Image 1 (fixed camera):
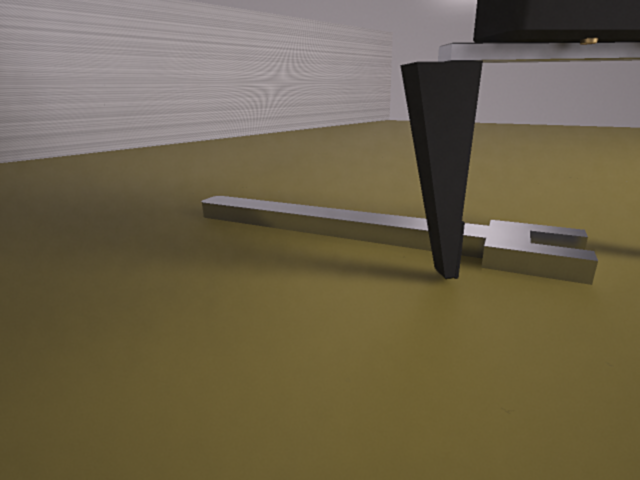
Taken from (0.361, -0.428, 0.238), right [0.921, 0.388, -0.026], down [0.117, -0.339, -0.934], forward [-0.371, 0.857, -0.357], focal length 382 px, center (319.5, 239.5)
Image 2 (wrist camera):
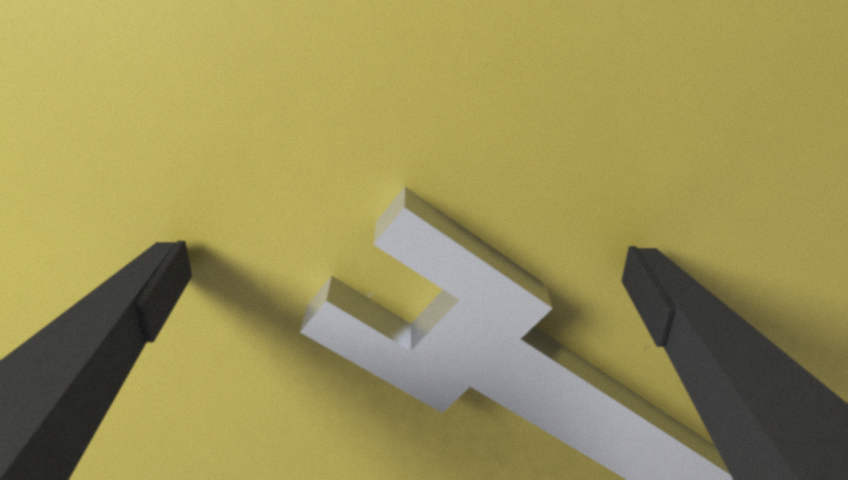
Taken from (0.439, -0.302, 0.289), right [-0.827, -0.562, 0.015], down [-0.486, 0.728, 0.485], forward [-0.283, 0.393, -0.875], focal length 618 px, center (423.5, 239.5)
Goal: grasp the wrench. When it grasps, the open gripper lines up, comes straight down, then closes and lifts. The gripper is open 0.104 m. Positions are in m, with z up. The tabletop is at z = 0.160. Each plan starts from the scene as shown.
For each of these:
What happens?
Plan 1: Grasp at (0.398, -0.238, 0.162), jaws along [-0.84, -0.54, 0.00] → It swings in the fingers, since they grip too far from its center of mass.
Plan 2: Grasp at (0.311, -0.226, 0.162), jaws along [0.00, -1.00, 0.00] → It's held firmly, and lifts cleanly.
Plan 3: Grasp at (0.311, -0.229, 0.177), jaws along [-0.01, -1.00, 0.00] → The fingers miss it, and close on air.
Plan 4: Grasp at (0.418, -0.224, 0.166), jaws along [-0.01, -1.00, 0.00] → The fingers miss it, and close on air.
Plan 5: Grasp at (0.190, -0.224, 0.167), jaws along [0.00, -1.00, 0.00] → It swings in the fingers, since they grip too far from its center of mass.
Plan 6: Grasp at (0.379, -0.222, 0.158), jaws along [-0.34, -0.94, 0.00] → A finger hits the table on the way in.
